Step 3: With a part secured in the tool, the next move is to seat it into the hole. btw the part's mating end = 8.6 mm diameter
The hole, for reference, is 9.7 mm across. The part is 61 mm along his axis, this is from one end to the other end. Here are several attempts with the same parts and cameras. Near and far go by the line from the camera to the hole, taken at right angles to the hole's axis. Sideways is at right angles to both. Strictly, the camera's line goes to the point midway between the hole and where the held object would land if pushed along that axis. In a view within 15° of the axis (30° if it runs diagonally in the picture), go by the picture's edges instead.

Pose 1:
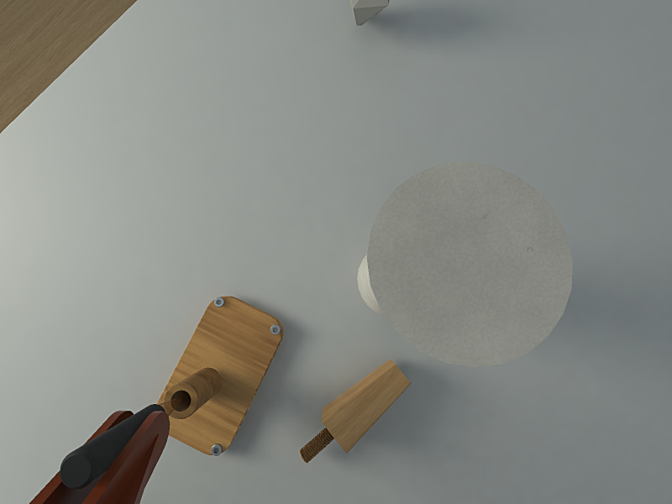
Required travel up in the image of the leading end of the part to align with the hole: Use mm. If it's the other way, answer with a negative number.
-1
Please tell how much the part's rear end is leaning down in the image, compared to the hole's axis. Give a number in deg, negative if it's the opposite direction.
0
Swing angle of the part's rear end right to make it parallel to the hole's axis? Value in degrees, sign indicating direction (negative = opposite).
0
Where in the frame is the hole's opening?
[180, 400]

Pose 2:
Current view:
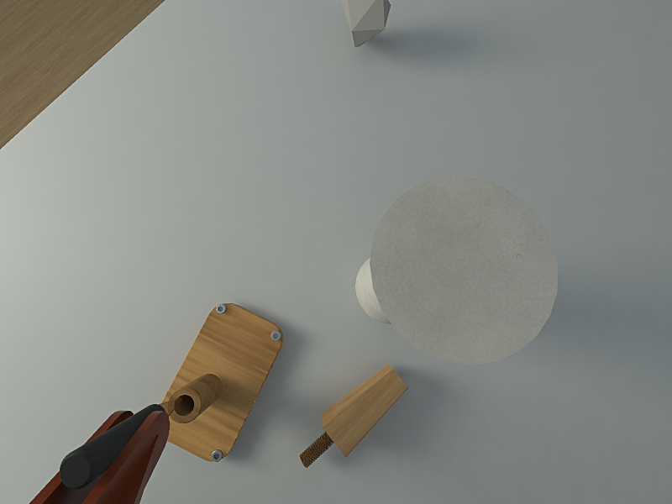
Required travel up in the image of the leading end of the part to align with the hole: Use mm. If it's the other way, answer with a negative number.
-4
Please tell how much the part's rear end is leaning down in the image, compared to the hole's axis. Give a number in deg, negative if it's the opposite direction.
2
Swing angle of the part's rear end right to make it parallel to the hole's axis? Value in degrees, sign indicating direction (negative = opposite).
1
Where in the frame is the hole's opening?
[184, 405]

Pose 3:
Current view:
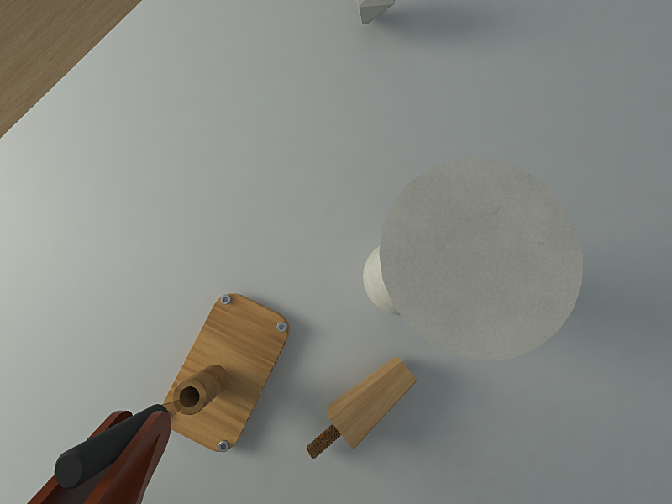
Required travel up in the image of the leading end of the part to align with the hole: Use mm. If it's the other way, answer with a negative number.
0
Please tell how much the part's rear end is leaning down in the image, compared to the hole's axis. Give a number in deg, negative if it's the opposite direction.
0
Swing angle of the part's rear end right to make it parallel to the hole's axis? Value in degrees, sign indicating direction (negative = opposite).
5
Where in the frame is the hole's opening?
[189, 397]

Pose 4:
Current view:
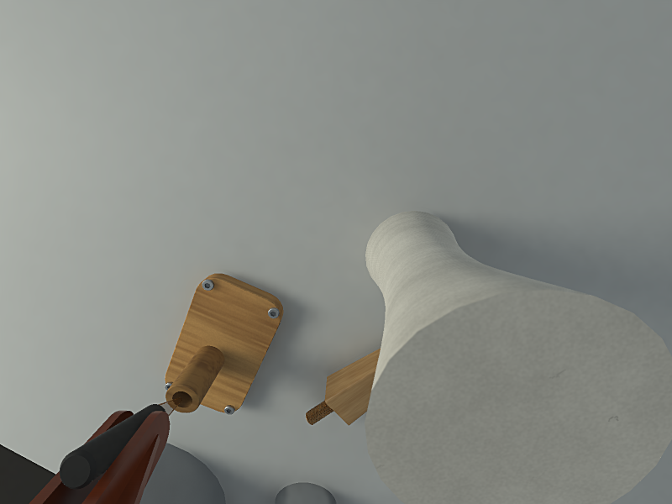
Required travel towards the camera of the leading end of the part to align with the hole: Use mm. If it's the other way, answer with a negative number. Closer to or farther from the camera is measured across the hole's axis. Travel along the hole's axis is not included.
-1
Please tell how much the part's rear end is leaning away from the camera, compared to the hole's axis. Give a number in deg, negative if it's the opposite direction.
-22
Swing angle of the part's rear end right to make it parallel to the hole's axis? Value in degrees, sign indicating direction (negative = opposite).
12
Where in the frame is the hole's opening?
[182, 399]

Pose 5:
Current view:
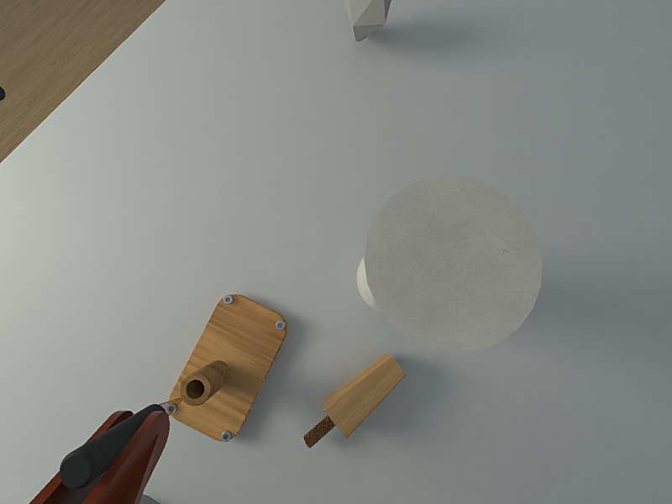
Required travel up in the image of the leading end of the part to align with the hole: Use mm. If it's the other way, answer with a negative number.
0
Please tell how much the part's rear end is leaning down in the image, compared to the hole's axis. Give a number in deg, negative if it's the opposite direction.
0
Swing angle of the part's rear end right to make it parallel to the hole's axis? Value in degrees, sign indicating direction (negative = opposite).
0
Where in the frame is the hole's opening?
[195, 389]

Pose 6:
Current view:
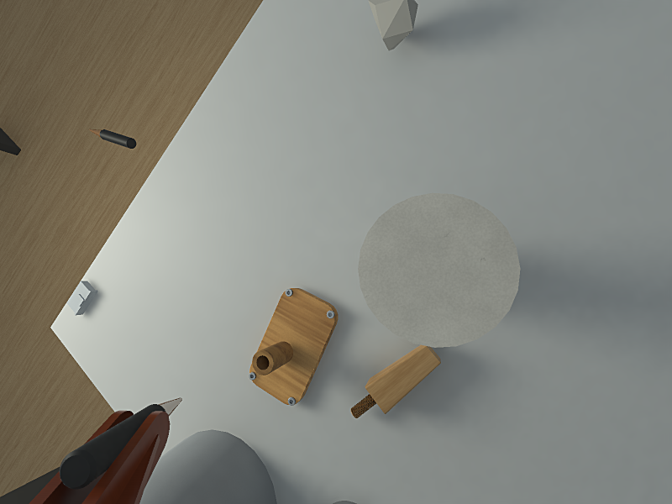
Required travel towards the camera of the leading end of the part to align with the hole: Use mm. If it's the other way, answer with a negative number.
4
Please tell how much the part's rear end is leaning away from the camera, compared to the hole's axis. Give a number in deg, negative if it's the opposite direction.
-16
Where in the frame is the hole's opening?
[262, 362]

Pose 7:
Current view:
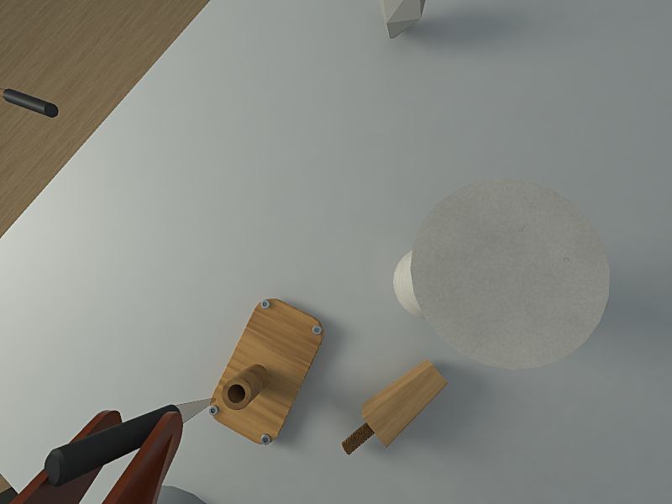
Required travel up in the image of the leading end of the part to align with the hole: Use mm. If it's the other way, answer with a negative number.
-4
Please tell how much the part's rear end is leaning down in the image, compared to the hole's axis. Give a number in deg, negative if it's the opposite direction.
1
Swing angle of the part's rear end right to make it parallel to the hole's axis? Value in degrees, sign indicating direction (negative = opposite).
20
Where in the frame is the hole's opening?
[236, 393]

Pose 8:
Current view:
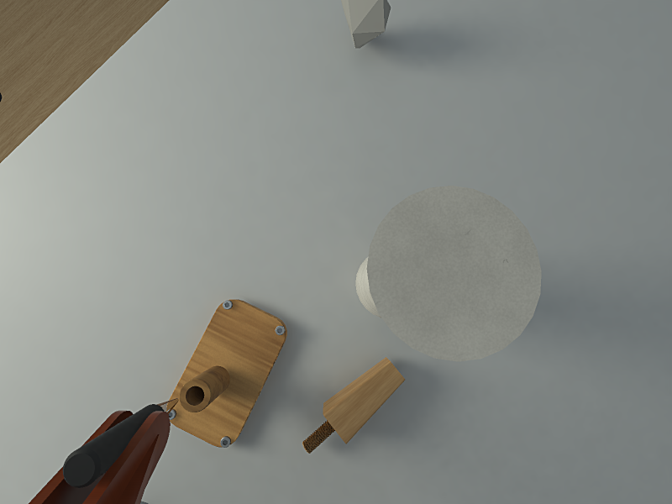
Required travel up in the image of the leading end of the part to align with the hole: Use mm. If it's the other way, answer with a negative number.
-3
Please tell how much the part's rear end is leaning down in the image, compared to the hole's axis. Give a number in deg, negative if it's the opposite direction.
0
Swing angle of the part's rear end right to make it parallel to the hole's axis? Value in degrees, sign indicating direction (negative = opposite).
-2
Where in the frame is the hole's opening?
[195, 395]
